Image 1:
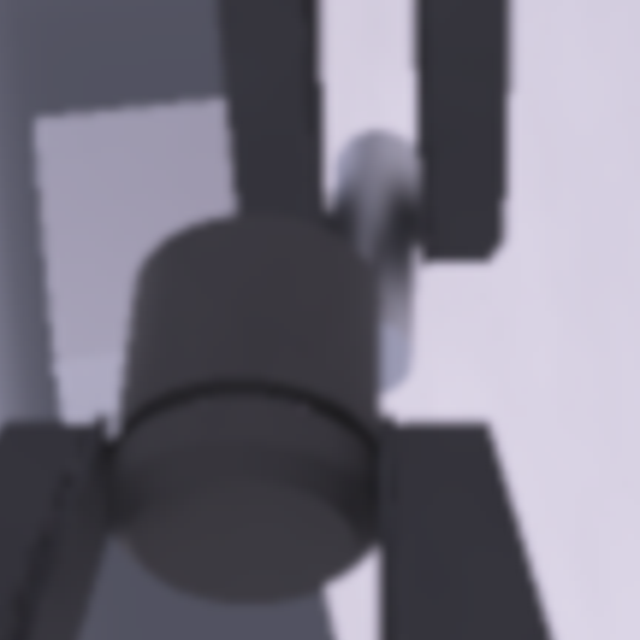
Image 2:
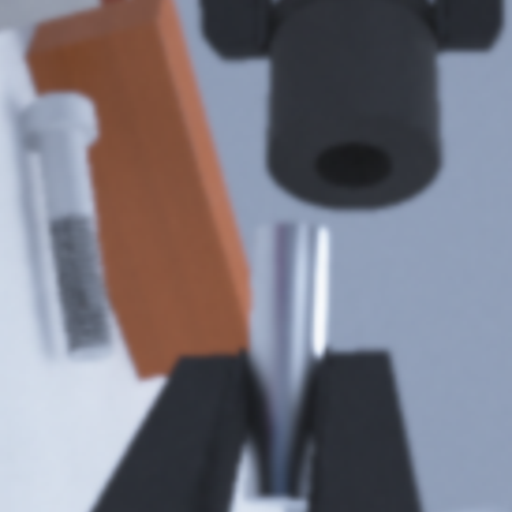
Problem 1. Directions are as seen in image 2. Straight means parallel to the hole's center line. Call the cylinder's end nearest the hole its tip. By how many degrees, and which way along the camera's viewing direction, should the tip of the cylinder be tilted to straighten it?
13° away from the camera

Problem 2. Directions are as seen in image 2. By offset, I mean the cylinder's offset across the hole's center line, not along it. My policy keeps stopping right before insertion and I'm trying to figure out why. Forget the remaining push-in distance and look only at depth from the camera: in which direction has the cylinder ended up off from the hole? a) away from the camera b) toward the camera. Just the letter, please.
a

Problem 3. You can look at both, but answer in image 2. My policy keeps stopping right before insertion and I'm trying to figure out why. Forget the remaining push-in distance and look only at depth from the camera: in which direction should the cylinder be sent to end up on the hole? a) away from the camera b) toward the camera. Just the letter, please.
b

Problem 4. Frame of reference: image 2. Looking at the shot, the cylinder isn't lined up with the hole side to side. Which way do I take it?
Right

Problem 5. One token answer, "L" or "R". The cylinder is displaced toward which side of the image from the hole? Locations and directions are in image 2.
L

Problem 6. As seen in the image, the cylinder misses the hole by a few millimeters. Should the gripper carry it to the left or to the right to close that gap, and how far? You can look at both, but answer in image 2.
To the right, 7.0 mm
